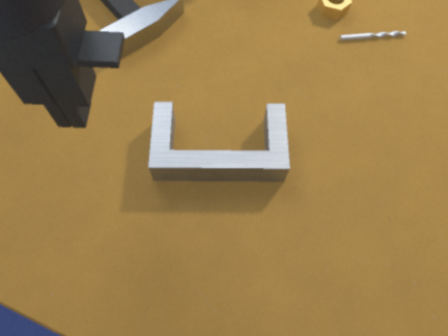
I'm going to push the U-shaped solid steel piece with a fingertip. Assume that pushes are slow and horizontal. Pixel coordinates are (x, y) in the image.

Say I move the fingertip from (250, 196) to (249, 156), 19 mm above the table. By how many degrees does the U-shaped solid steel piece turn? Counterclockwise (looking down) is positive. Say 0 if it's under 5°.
19
